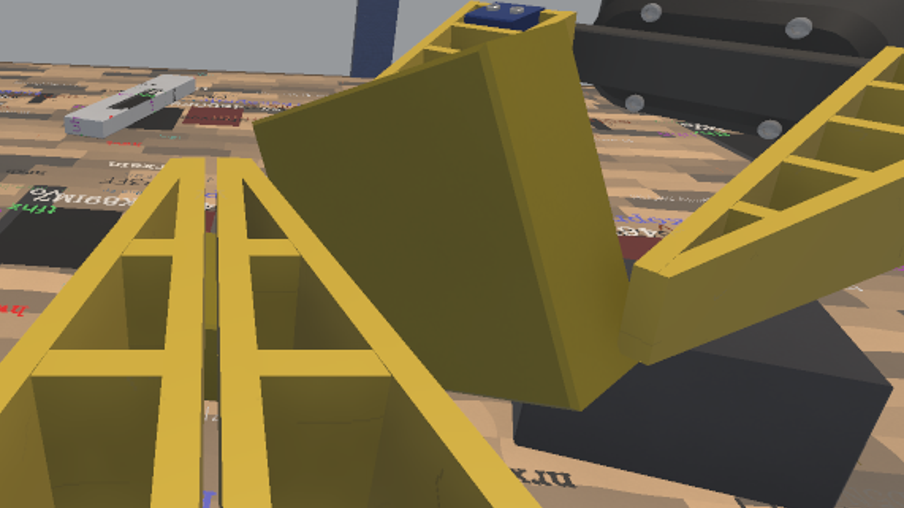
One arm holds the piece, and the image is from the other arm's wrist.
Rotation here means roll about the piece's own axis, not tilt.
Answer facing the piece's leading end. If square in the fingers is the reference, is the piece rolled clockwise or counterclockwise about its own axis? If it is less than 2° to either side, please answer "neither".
Counterclockwise

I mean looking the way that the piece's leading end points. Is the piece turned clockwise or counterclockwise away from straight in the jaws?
Clockwise

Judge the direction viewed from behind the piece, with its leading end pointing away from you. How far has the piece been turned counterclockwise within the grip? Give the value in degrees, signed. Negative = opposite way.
-24

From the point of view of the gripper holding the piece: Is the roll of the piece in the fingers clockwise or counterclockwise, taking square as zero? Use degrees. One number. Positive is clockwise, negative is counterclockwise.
24
